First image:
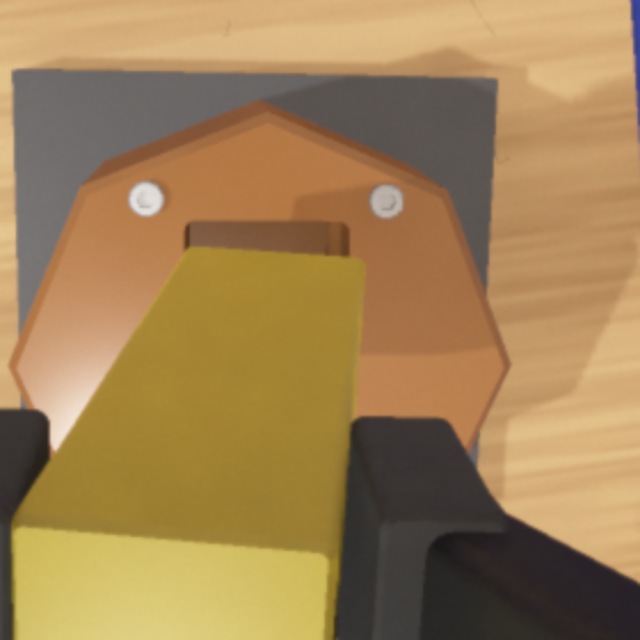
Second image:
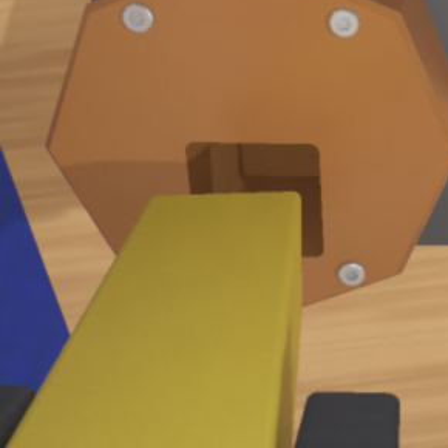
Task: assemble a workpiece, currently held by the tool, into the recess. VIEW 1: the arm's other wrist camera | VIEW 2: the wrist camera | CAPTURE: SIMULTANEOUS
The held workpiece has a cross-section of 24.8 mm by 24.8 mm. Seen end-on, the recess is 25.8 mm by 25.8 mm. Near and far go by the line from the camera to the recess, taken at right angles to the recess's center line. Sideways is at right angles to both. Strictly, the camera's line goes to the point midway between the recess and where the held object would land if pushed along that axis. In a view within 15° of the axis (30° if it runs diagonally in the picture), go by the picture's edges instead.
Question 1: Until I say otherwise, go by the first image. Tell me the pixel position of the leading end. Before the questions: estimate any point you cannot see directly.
(271,335)
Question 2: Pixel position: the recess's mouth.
(266,301)
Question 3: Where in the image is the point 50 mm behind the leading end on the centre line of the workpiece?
(215,518)
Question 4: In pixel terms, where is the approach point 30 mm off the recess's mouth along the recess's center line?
(276,354)
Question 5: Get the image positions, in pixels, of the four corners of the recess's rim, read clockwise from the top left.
(184,219), (350,221), (345,380), (183,380)
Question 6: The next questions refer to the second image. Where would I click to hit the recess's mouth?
(256,201)
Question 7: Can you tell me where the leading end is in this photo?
(228,258)
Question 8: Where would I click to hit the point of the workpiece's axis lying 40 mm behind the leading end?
(186,409)
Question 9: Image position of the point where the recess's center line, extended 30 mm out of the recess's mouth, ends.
(210,293)
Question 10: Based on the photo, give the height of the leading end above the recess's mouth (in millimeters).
20.2 mm
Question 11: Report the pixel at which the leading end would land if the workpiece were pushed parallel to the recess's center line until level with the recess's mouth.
(257,200)
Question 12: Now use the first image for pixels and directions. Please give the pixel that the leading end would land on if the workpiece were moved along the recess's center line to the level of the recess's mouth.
(265,302)
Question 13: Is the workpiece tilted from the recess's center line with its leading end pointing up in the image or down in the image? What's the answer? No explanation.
up
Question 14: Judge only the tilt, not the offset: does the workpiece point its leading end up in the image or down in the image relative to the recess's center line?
up
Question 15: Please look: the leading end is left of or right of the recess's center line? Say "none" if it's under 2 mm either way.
none
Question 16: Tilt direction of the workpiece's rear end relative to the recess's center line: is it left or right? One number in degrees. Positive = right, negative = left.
-9
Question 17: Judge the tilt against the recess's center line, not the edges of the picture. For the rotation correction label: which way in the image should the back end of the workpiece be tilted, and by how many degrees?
Right, 9°
